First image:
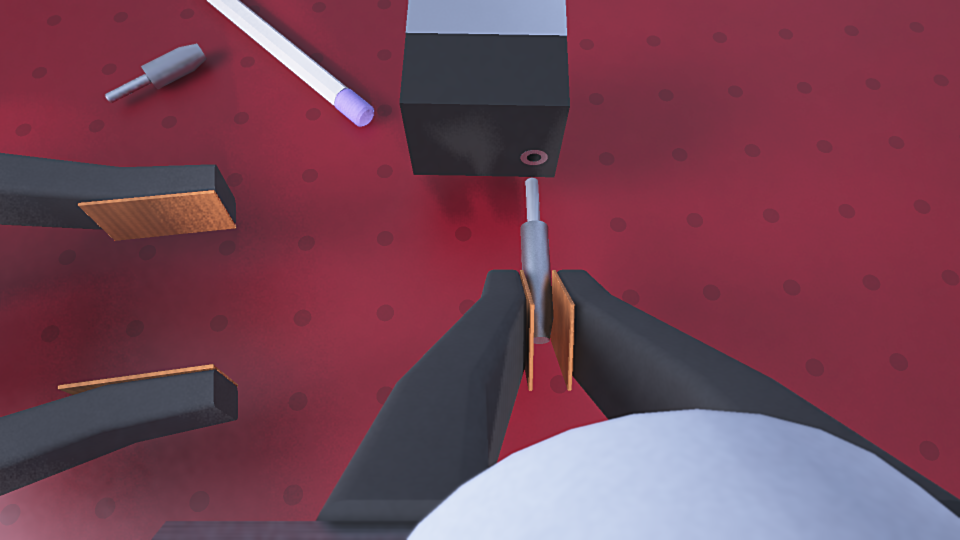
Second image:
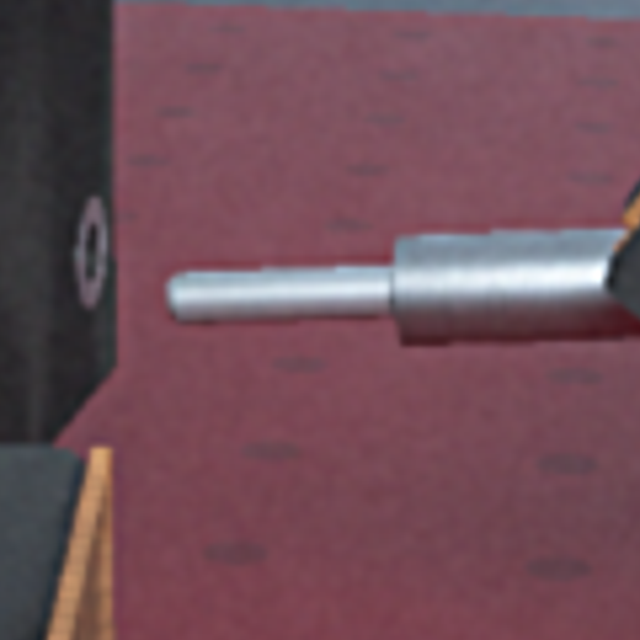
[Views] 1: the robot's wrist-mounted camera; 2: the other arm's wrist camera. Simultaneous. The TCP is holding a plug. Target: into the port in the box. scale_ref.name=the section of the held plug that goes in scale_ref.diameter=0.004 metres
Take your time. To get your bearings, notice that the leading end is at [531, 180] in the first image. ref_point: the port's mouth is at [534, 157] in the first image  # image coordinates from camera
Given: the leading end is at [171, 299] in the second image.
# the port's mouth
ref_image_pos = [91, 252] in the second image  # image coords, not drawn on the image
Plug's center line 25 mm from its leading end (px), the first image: [535, 247]
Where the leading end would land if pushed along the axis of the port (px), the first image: [531, 163]
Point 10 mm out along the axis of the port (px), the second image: [217, 260]
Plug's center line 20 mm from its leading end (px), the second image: [427, 290]
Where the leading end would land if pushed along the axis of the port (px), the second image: [90, 294]
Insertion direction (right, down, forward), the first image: [0.02, -0.92, 0.38]
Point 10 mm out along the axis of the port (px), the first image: [534, 184]
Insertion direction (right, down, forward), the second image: [-0.98, -0.07, 0.18]
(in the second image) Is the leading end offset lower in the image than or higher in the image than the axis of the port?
Lower
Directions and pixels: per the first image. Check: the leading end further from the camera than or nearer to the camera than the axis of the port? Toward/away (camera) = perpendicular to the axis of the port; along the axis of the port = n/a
Further
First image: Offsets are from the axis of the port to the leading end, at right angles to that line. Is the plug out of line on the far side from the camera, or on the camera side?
On the far side from the camera, 3.1 mm.
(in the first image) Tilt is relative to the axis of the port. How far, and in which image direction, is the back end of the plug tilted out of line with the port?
2° to the right
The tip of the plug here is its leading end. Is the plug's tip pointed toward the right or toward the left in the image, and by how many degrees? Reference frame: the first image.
Toward the left, 2°
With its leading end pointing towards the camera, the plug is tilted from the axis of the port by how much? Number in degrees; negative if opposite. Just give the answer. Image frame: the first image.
-5
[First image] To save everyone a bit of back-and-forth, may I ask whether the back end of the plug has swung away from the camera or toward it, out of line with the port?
Toward
